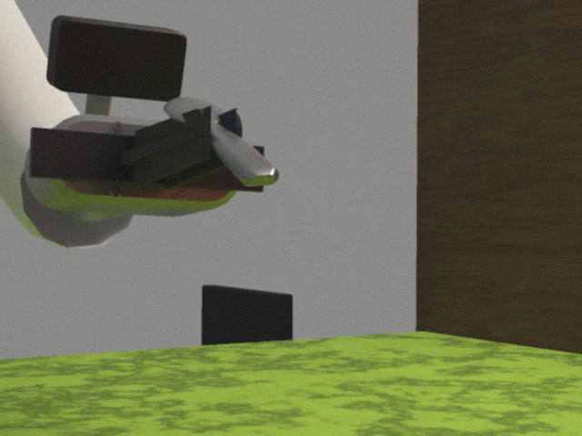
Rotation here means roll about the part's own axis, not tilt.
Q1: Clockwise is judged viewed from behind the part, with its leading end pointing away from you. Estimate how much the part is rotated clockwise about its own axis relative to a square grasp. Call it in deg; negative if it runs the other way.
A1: 8
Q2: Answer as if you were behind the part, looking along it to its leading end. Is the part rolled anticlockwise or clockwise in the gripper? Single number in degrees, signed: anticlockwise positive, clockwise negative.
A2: -8
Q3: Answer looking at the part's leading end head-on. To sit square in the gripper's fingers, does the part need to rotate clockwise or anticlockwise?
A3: Clockwise
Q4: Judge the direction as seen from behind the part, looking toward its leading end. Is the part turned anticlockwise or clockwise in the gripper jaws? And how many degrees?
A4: Clockwise, 8°
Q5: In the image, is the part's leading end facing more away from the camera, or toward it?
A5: Toward
